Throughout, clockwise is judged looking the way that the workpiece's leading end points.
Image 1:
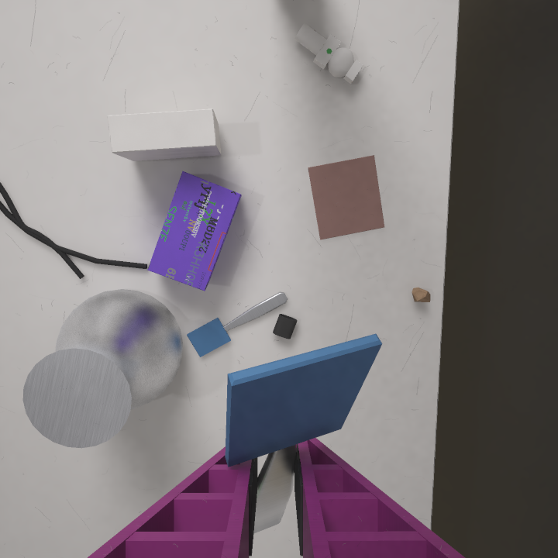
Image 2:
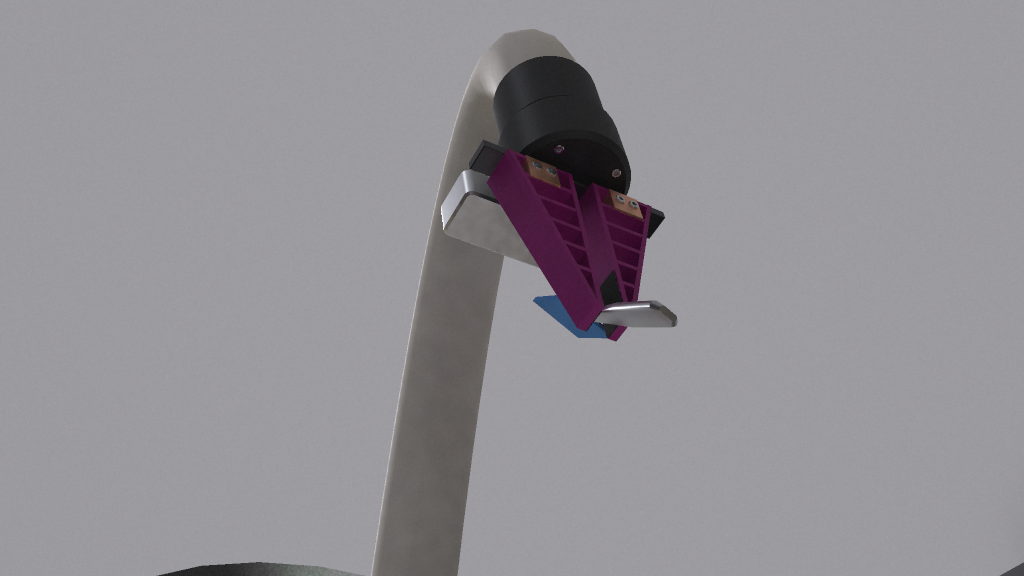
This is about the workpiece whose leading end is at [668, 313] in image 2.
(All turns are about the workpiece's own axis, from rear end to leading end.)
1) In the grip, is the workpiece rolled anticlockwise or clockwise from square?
Anticlockwise
